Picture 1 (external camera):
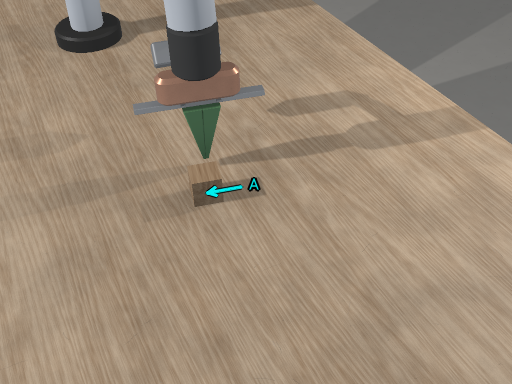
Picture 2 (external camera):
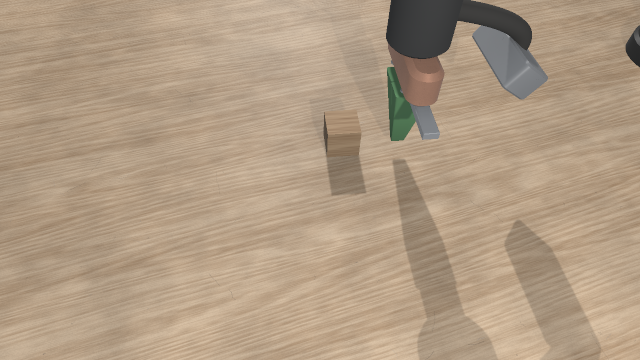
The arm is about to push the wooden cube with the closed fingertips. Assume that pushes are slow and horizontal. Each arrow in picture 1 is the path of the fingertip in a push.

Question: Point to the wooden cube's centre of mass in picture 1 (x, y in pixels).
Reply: (205, 183)
